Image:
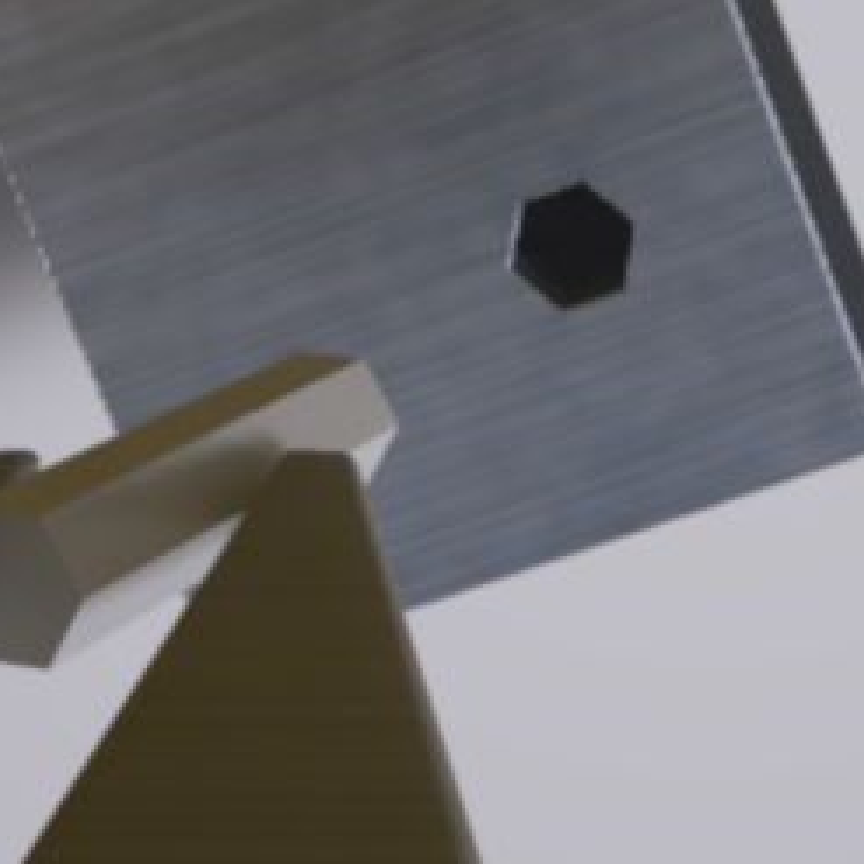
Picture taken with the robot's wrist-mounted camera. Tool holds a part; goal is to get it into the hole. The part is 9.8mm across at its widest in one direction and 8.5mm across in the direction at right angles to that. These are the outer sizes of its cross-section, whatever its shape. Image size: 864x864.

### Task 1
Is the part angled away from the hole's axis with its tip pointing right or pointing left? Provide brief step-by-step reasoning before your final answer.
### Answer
Tip at (332, 417)
30 mm back along its center line: (60, 559)
If it were straight, that would be at (246, 567)
The difference has a component of 194.7 px left
At about 18.42 px/mm, that's 194.7 / 18.42 = 10.6 mm
Its rear end leans asin(10.6 / 30) = 21° that way, so its tip points right
=> Right
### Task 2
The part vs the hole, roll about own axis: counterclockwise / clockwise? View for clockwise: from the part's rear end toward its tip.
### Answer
Clockwise
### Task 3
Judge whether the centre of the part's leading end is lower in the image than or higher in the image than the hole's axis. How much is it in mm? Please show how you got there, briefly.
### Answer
Tip at (332, 417), hole at (572, 246)
Gap along the axis ≈ 30.7 mm
Pushed straight in, it lands at (393, 313)
Its miss has a component of 66.2 px toward the bottom of the picture
Scale that way ≈ 12.41 px/mm
Offset = 66.2 / 12.41 = 5.3 mm
=> Lower, 5.3 mm
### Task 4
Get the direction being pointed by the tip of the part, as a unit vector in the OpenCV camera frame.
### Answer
[0.35, -0.18, 0.92]
